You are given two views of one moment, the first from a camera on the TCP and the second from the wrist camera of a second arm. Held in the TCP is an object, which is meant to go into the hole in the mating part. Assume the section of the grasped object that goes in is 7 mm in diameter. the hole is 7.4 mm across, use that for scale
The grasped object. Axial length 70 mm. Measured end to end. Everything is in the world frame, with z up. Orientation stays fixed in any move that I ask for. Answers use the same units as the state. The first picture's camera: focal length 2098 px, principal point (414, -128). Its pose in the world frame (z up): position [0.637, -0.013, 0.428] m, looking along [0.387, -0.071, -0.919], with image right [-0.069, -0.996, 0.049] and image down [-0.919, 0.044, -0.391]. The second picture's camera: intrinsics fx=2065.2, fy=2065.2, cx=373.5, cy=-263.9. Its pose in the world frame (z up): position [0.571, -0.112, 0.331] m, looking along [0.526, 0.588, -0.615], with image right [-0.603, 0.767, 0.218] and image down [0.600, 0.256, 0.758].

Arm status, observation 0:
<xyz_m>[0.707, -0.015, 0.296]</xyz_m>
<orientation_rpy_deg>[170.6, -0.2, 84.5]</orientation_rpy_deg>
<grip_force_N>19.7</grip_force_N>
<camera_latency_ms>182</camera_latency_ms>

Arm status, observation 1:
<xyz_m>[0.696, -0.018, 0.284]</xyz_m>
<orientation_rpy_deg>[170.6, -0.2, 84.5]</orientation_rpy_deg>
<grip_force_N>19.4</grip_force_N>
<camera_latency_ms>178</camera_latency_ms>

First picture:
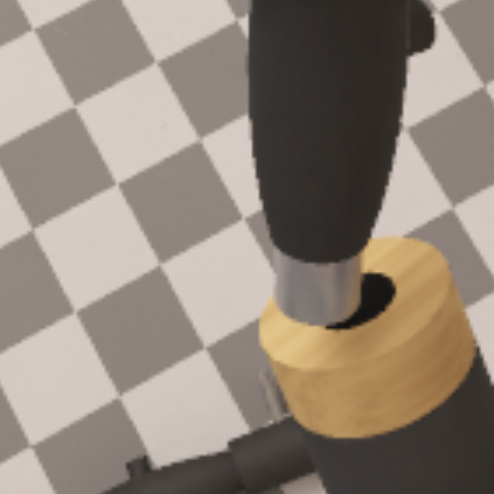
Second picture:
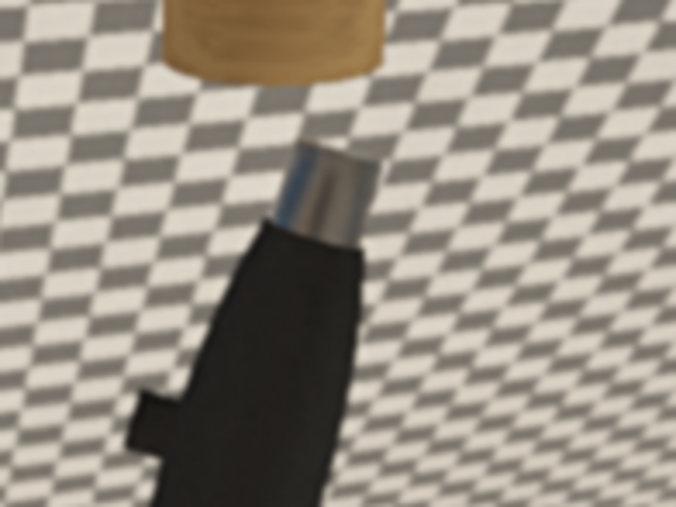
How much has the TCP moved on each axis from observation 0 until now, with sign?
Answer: [-0.011, -0.003, -0.012]
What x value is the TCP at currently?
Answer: 0.696
